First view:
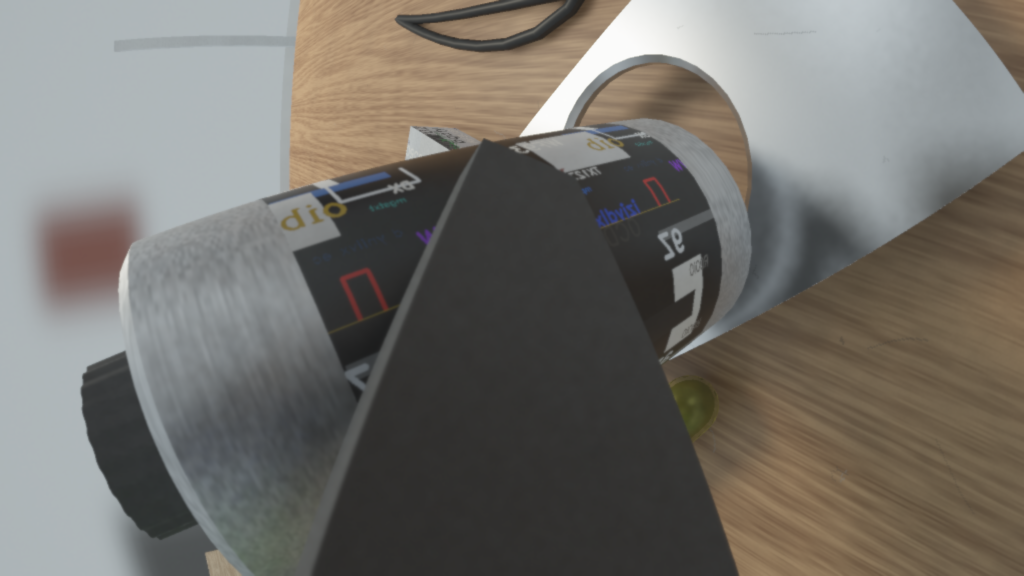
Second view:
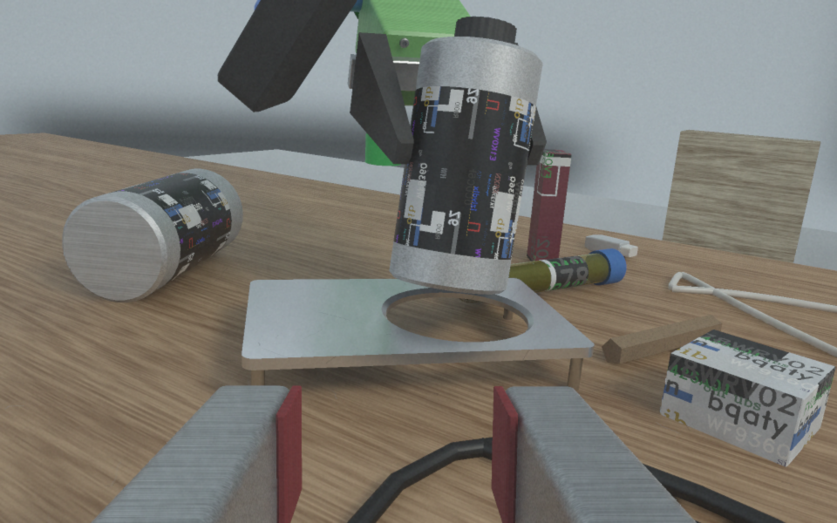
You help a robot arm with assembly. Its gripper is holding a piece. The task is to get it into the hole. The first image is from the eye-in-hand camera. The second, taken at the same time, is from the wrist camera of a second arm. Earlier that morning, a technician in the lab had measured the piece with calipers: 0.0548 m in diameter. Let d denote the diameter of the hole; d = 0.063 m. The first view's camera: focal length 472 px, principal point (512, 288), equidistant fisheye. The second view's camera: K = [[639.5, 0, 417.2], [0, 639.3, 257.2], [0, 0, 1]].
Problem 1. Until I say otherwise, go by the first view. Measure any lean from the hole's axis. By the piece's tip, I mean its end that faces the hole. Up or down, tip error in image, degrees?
Up 12°
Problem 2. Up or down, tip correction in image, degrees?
Down 12°
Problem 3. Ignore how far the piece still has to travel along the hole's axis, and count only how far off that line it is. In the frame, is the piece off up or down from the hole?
down
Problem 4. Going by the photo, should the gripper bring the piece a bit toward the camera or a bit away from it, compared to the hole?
A bit away from the camera, 10.3 mm.
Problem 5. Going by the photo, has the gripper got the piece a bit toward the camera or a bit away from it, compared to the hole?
A bit toward the camera, 10.3 mm.
